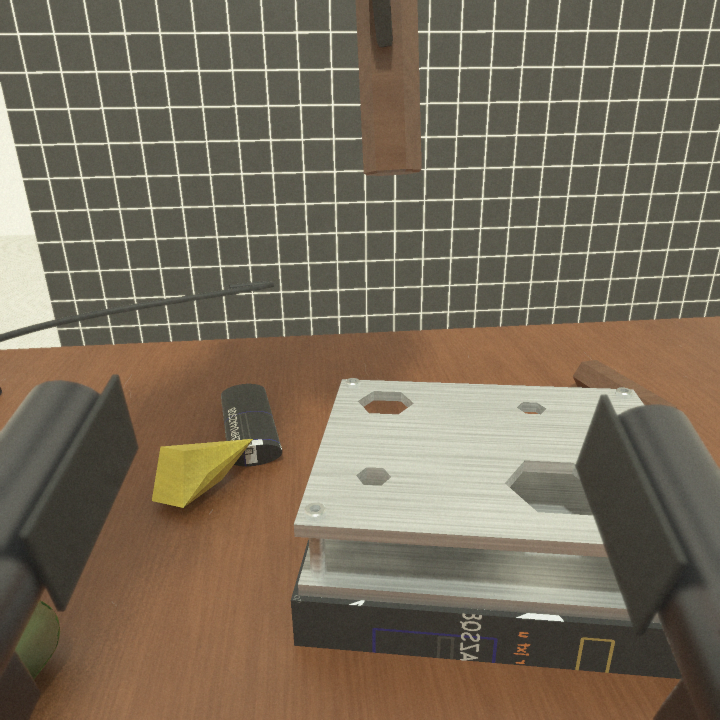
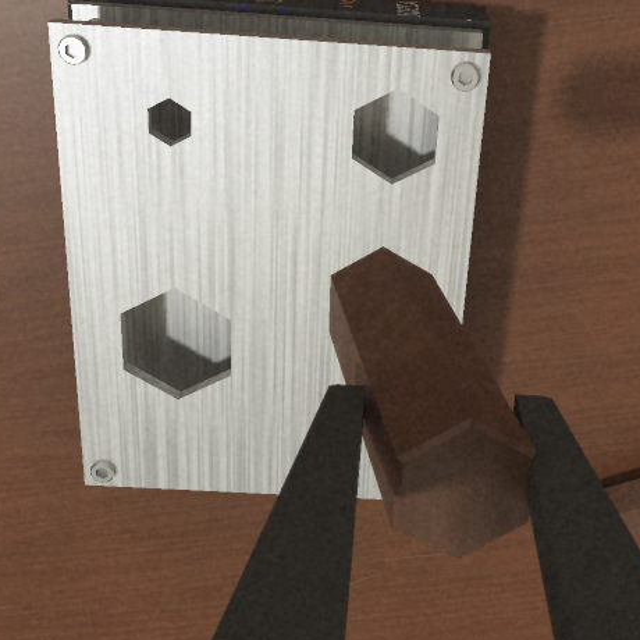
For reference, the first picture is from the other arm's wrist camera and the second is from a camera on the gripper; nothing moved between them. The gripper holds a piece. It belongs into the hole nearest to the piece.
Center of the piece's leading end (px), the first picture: [392, 173]
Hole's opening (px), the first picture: [385, 402]
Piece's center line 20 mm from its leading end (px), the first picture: [390, 112]
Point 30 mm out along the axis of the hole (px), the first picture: [385, 334]
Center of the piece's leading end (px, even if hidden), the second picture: [379, 301]
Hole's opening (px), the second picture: [395, 137]
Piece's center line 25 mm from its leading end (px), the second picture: [406, 360]
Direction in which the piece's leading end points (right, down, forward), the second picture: [-0.18, -0.45, 0.87]
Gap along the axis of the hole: 91 mm
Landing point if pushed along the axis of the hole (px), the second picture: [380, 146]
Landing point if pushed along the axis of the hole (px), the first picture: [390, 406]
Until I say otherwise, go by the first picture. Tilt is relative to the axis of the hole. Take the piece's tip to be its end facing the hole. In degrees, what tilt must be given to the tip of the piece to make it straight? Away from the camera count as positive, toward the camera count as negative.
+9°
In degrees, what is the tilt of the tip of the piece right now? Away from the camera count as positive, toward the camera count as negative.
-9°
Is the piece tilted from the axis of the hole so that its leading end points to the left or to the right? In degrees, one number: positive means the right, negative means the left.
+3
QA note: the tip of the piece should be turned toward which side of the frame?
Left
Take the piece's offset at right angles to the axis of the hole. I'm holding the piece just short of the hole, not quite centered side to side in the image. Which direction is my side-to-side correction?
Leftward.
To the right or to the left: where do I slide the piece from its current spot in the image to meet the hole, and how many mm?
To the left, 2 mm
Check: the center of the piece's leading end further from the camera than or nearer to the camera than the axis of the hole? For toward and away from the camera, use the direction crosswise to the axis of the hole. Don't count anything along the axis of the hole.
Nearer
